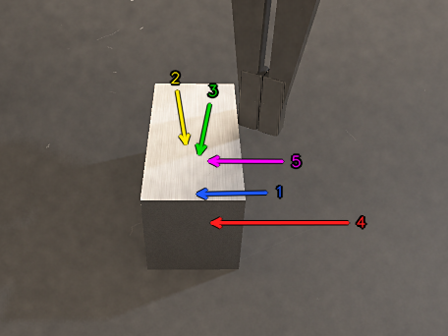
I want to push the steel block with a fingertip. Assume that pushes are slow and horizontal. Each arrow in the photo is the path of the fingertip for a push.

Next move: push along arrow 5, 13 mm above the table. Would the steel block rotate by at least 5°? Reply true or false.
true
